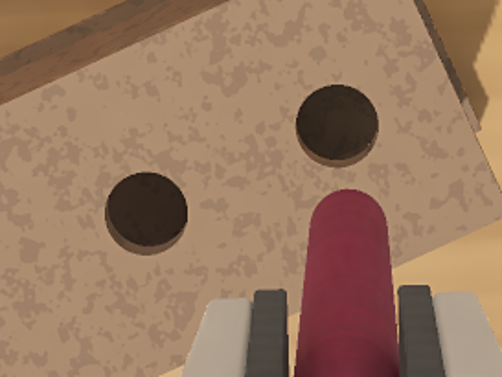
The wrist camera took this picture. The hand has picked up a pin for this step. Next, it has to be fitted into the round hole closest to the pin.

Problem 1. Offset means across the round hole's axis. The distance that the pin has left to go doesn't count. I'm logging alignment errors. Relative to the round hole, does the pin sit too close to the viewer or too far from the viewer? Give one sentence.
It sits too far from the viewer.
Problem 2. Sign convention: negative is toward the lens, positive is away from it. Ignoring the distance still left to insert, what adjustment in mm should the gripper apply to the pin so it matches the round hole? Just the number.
-1.6
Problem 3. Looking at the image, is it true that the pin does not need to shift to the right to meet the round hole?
Yes
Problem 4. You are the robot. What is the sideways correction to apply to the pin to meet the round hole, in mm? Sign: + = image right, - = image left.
-0.8 mm
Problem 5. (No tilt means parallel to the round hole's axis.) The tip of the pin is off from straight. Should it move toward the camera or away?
toward
